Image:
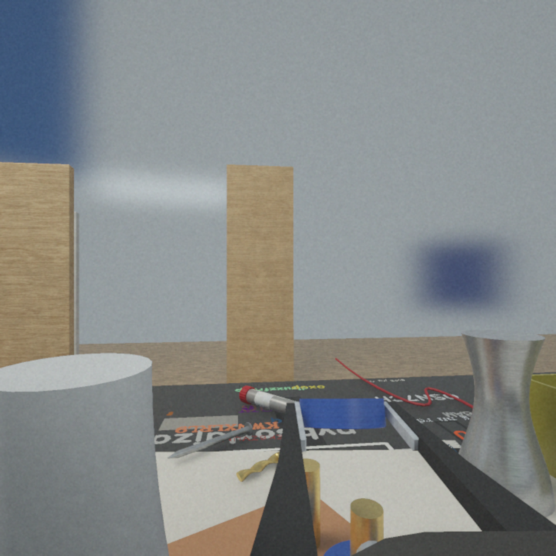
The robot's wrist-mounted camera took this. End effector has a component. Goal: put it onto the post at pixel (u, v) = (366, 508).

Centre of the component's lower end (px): [342, 426]
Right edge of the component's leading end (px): [386, 426]
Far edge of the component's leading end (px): [344, 423]
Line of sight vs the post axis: 58°
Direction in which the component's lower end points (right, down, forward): [0.00, 0.95, -0.32]
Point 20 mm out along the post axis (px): [366, 461]
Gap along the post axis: 29 mm
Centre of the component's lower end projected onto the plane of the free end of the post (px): [342, 485]
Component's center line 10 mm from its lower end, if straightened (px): [342, 405]

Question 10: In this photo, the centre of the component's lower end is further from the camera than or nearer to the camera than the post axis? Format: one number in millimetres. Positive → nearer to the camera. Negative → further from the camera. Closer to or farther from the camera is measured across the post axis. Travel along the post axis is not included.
-15

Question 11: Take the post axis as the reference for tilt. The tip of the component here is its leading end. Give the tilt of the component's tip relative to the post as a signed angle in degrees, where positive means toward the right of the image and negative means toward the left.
+4°

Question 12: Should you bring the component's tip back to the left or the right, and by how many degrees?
The left, 4°

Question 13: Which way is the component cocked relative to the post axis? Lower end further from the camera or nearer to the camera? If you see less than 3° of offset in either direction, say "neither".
Nearer

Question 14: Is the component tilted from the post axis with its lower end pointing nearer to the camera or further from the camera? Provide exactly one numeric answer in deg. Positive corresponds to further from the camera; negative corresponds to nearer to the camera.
-18
